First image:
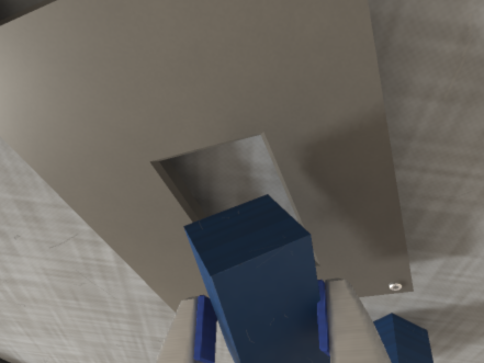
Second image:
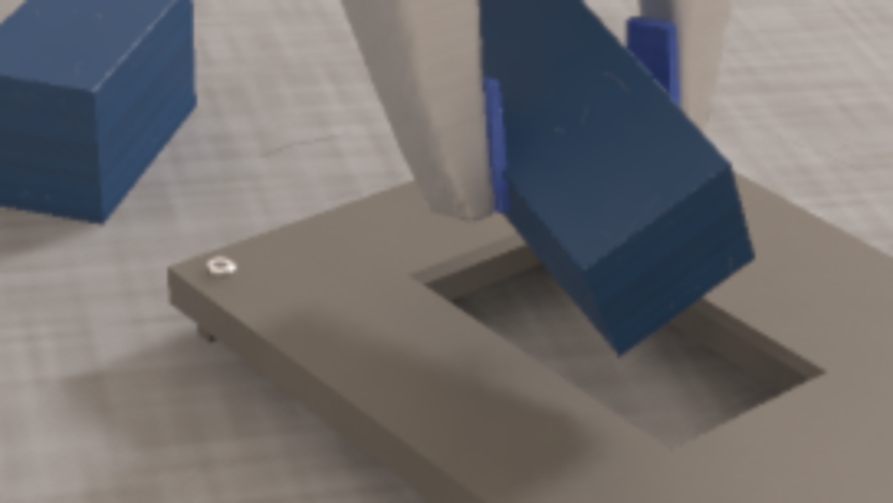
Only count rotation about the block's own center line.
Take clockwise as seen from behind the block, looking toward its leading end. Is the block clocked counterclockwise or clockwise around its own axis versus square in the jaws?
Clockwise
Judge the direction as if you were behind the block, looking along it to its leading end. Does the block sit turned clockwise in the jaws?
Yes
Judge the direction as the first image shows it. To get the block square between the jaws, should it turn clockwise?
No
